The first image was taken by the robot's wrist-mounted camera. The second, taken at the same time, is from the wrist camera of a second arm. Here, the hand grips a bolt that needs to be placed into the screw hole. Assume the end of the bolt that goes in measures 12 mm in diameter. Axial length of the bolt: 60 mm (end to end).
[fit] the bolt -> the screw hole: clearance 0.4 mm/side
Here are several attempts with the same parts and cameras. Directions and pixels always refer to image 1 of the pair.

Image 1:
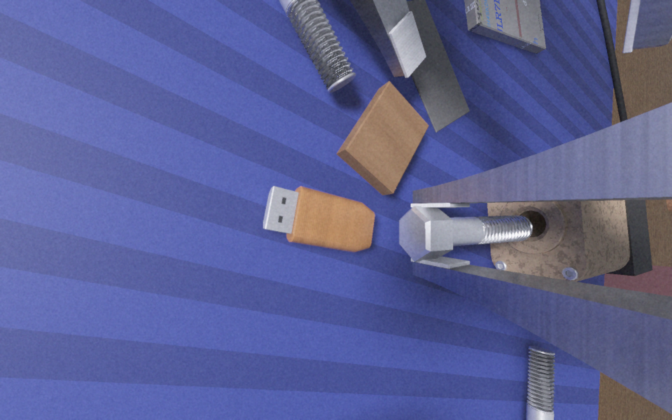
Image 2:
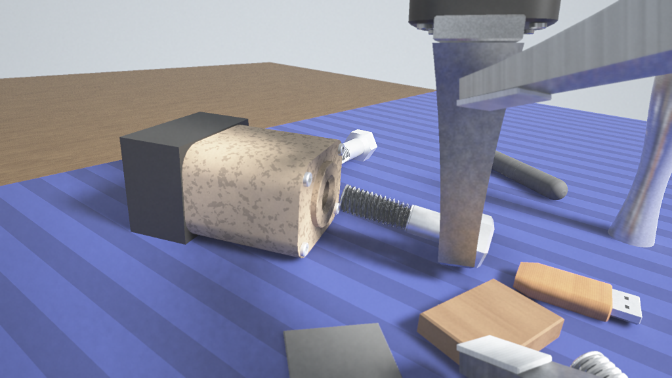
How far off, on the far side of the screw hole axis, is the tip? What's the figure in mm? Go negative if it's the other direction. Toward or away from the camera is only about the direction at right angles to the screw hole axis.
+0.7
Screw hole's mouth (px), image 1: [528, 224]
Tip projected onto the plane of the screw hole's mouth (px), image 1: [527, 227]
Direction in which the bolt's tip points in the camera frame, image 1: [0.93, -0.02, 0.36]

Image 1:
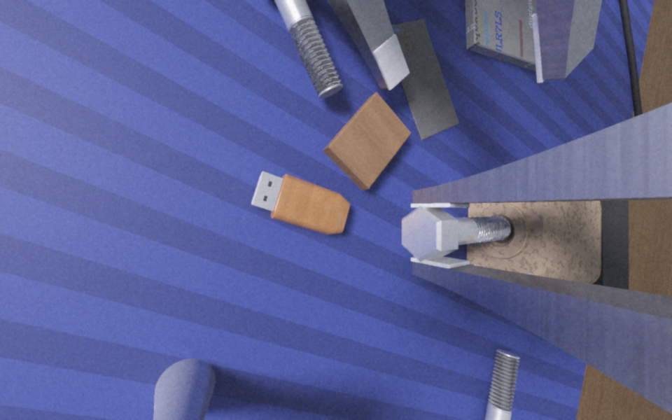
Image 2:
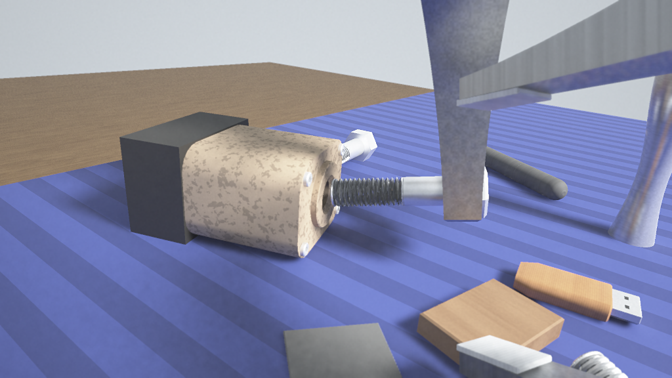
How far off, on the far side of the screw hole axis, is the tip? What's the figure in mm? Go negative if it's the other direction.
-1.8
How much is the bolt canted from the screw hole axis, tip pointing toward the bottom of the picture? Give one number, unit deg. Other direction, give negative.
-5
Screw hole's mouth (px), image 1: [498, 230]
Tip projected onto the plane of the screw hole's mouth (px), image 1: [502, 228]
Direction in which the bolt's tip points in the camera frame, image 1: [0.84, 0.00, 0.55]

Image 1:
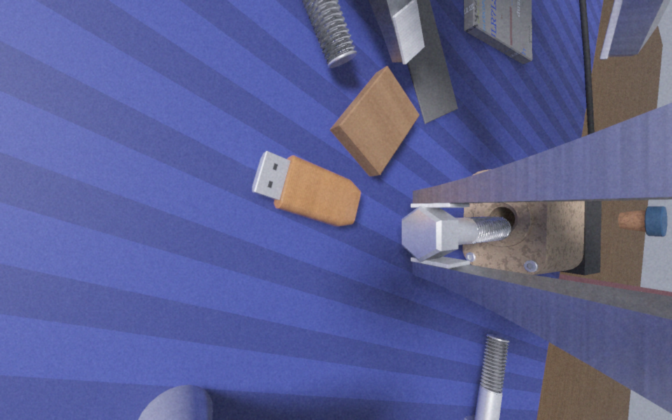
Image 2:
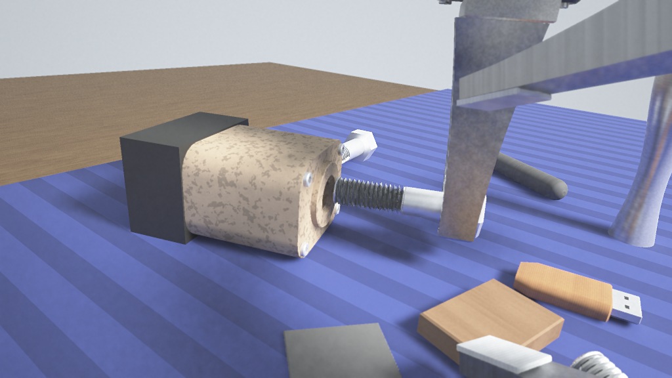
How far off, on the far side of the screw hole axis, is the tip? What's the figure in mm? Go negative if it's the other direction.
-0.9
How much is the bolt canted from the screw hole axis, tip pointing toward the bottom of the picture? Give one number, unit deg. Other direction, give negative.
-4
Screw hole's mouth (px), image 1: [499, 218]
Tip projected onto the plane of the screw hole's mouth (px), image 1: [500, 228]
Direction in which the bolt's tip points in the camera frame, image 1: [0.84, 0.00, 0.55]
